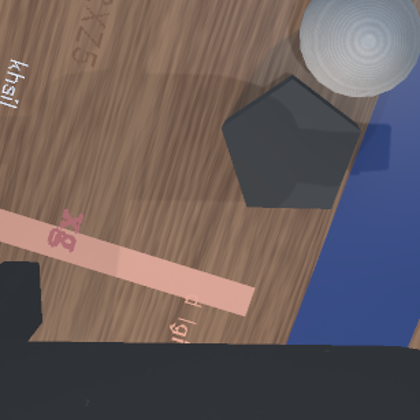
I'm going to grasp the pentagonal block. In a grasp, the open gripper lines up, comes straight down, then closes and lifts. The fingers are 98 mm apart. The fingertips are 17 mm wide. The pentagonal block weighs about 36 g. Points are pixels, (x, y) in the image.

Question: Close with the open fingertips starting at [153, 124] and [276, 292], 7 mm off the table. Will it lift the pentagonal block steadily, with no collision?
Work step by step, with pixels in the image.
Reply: Way in: clear.
Between the pads: nothing. They close 7 mm to the side of it.
Answer: No.
